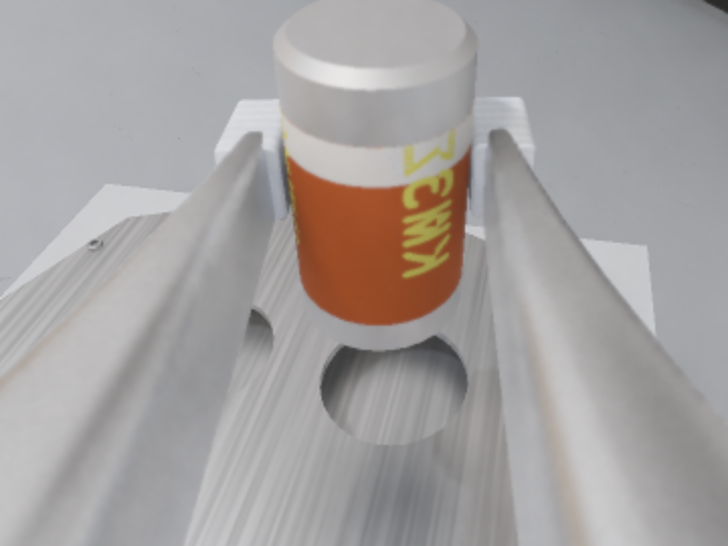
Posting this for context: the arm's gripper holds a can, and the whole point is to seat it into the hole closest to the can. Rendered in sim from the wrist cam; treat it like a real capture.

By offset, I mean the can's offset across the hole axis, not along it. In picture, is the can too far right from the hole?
No
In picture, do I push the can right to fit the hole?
Yes
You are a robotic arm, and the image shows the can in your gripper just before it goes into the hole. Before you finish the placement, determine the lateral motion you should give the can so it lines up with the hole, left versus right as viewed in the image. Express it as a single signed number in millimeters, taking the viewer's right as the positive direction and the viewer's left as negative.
+1 mm
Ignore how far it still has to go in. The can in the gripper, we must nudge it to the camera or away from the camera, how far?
Away from the camera, 6 mm.
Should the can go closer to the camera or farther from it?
Farther
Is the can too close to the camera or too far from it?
Too close
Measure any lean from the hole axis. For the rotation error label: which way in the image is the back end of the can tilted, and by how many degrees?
Right, 2°
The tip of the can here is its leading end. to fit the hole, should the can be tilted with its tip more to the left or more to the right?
right
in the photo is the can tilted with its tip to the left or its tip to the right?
left
